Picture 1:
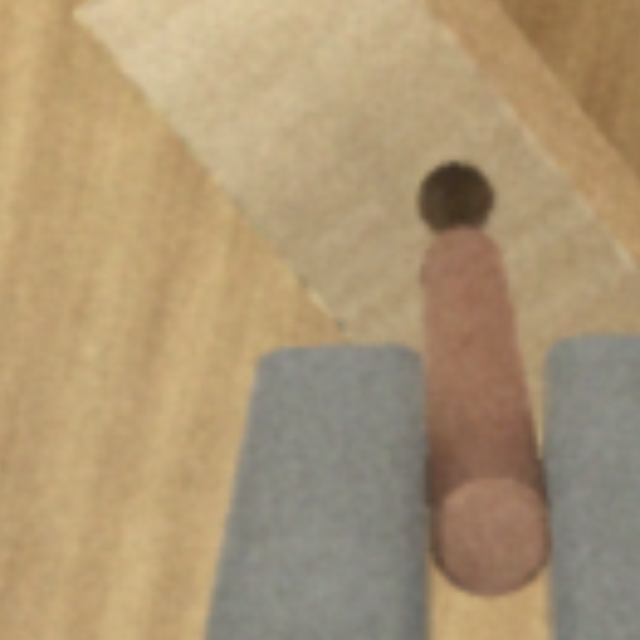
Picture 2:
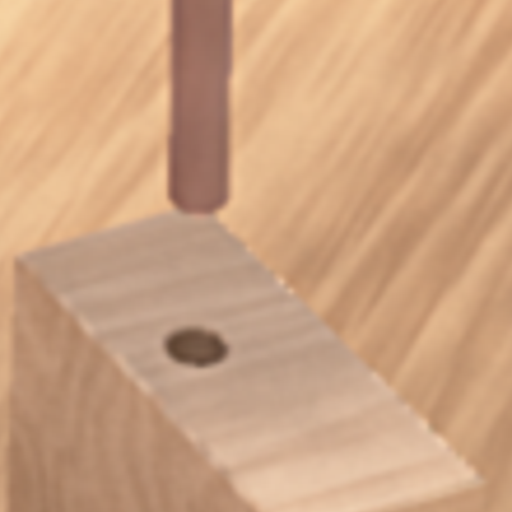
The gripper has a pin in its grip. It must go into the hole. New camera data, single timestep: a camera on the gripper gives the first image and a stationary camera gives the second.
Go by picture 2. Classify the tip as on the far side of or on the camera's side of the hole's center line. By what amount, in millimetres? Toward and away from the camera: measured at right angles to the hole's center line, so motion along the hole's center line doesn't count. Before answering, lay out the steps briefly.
Picture 2: tip at [198, 201], hole at [197, 346]
Picture 1: tip at [462, 266], hole at [455, 200]
Let g be the gap along the axis, d the offset away from picture 2's camera, and s the offset to the right in picture 2
s ≈ -0.7 mm
In picture 2 it looks 15.5 mm out along the axis: 0.81 g + 0.58 d = 15.5
In picture 1 it looks 5.1 mm out along the axis: 0.27 g + 0.96 d + 0.11 s = 5.1
Solving: g = 19.1 mm, d = 0.0 mm
So: 0.0 mm
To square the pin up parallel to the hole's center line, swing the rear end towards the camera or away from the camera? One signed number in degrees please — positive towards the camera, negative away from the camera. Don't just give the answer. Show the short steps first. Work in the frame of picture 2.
Tip at [198, 201]
20 mm back along its center line: [200, 48]
If it were straight, that would be at [207, 44]
The difference has a component of 4.0 px towards the camera
At about 5.11 px/mm, that's 4.0 / 5.11 = 0.8 mm
Its rear end leans asin(0.8 / 20) = 2° that way, so its tip points away from the camera
So: -2
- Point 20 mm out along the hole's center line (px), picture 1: [453, 270]
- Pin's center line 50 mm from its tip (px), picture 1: [488, 506]
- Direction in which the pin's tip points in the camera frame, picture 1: [-0.13, -0.10, 0.99]
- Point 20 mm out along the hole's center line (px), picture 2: [205, 194]
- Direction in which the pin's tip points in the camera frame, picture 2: [0.07, 0.86, 0.51]
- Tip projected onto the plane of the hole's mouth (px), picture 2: [190, 345]
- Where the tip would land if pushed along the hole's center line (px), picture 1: [462, 200]
